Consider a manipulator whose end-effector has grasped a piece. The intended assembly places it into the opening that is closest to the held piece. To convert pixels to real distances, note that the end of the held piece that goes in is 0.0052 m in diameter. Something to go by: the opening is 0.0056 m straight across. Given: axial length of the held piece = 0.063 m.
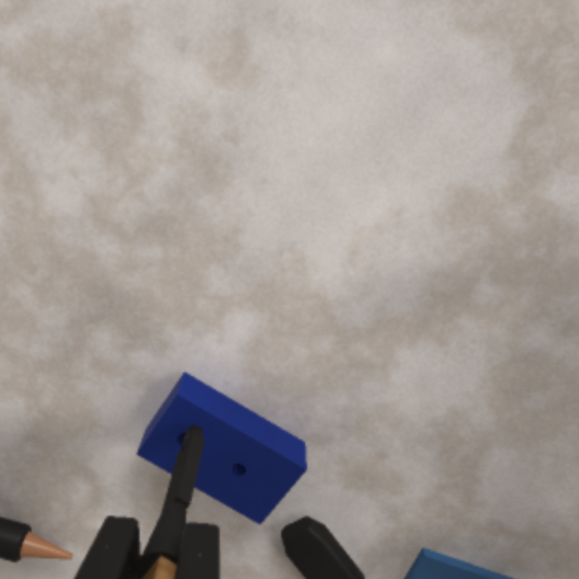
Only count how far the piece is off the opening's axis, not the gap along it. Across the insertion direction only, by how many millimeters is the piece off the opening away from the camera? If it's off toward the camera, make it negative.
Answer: -3.8 mm
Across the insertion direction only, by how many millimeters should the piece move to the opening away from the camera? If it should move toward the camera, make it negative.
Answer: +3.8 mm
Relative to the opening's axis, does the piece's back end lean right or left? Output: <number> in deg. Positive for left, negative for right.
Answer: 0
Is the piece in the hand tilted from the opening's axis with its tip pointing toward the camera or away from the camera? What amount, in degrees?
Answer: Away, 1°
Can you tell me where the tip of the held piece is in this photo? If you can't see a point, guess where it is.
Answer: (194, 431)
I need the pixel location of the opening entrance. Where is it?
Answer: (186, 440)
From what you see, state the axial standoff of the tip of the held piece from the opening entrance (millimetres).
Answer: 0.2 mm
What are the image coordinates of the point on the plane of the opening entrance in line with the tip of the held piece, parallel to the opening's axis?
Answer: (194, 431)
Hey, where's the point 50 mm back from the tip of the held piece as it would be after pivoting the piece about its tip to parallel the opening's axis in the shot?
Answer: (162, 566)
